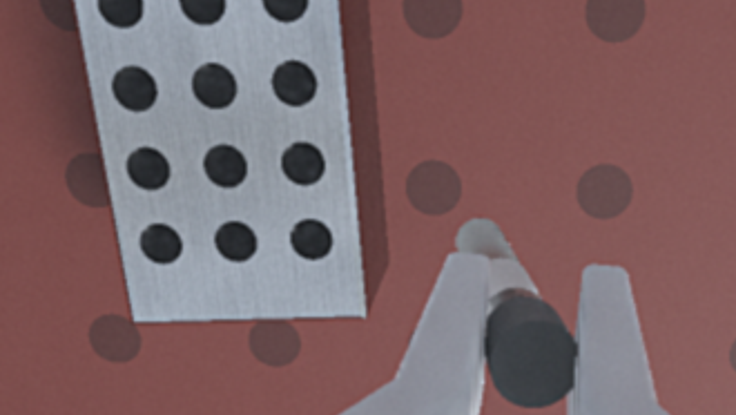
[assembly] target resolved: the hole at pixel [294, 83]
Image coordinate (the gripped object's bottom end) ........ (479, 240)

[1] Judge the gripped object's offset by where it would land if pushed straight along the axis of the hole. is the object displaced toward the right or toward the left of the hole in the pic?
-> toward the right

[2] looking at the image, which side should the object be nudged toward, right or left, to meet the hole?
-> left

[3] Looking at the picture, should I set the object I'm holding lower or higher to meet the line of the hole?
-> higher

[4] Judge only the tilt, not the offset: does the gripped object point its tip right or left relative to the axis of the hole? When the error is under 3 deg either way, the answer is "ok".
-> Left

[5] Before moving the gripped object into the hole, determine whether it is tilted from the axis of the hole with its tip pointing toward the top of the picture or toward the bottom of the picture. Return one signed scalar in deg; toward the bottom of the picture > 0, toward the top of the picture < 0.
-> +4

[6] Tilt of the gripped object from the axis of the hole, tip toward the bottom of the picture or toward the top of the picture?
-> Down
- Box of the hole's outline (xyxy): [271, 59, 317, 107]
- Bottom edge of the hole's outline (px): (296, 107)
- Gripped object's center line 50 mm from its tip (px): (516, 323)
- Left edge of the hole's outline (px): (271, 83)
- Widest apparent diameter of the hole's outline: 49 px
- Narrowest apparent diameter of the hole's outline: 45 px
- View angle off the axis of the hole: 14 deg

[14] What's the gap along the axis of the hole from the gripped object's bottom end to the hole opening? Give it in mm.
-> Hard to tell when looking along the axis: about 11 to 30 mm. A side view would help.
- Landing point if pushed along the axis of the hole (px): (484, 205)
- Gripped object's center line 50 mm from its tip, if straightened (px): (465, 351)
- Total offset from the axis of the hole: 42.7 mm
